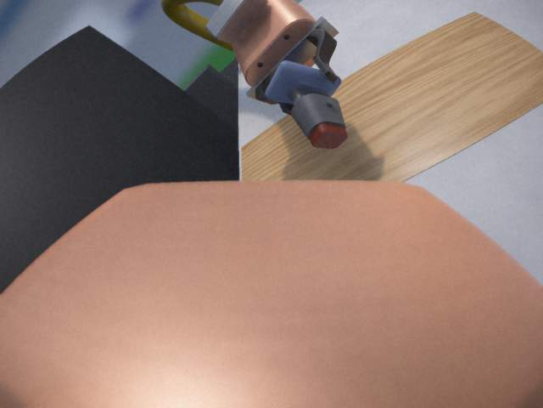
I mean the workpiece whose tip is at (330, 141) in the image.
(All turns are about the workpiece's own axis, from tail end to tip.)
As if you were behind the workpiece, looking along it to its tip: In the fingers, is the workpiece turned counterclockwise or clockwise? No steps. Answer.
clockwise
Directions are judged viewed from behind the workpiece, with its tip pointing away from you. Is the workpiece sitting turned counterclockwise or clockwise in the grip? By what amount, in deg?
clockwise, 17.8°
